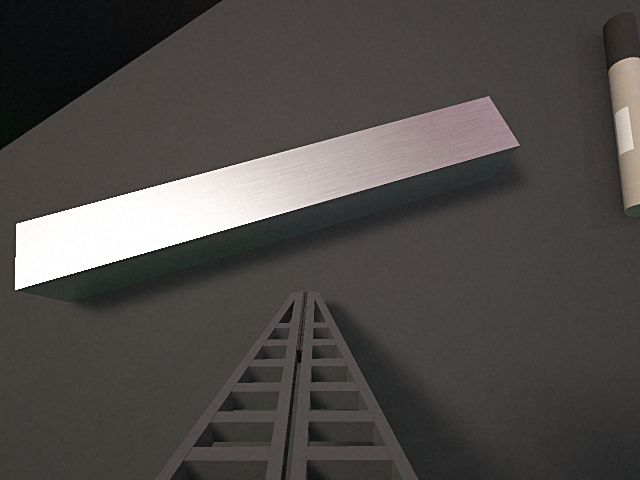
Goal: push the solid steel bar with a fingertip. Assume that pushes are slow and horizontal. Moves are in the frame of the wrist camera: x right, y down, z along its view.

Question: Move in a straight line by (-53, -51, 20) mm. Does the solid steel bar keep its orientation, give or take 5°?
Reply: No.

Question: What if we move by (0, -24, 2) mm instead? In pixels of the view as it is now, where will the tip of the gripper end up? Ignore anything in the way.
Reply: (306, 246)

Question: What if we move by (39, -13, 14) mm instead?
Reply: (381, 266)
